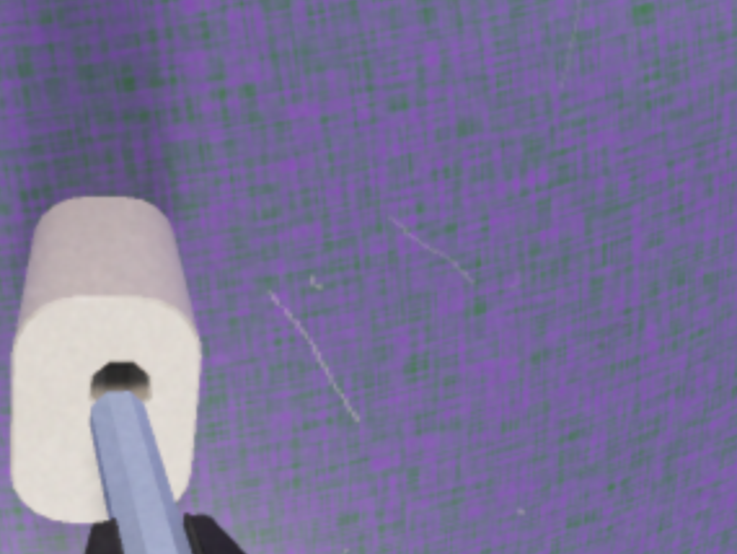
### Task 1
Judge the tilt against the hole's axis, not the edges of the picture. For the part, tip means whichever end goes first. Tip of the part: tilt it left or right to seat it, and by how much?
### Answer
Right by 6.2°

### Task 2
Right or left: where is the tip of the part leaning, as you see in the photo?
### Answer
left

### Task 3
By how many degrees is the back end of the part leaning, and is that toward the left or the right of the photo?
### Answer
6.2°, toward the right.

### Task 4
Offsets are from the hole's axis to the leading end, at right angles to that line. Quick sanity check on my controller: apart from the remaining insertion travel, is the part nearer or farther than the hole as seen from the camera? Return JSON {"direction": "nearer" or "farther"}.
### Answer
{"direction": "nearer"}

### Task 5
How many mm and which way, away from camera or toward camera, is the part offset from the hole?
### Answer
1.0 mm toward the camera.

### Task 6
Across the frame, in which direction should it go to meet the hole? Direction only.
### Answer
right

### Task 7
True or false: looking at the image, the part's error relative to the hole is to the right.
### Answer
False

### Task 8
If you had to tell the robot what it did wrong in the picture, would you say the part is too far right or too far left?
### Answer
I'd say it's too far left.
